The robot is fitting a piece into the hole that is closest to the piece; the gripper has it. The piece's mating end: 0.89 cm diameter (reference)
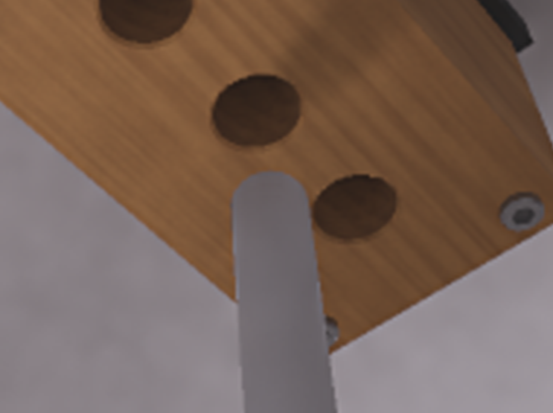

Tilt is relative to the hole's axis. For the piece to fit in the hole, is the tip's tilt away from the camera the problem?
Yes
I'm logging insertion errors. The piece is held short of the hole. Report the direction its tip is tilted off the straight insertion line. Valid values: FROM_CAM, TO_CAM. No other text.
FROM_CAM
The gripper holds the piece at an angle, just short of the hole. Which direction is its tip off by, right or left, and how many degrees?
Right, 2 degrees
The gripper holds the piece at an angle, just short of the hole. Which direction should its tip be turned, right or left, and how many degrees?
Left, 2 degrees
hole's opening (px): [257, 114]
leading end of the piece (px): [268, 200]
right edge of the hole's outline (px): [302, 105]
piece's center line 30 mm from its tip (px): [285, 368]
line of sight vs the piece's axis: 34 degrees
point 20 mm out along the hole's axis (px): [275, 218]
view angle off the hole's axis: 37 degrees
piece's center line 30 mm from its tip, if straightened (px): [301, 388]
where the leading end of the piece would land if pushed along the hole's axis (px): [253, 112]
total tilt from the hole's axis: 6 degrees
